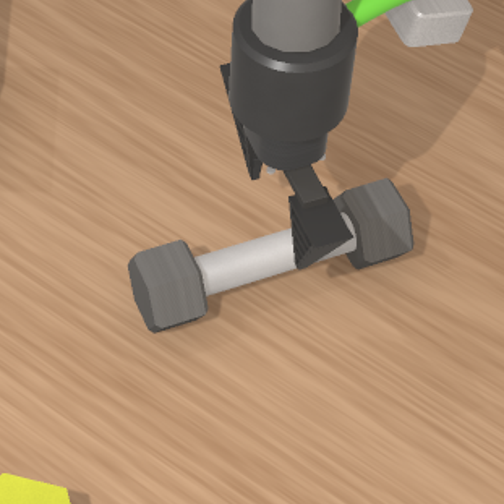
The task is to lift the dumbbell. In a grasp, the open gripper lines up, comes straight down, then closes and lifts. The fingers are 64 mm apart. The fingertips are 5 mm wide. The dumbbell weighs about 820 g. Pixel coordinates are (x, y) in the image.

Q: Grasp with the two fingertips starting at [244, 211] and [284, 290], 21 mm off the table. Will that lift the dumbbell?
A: Yes.
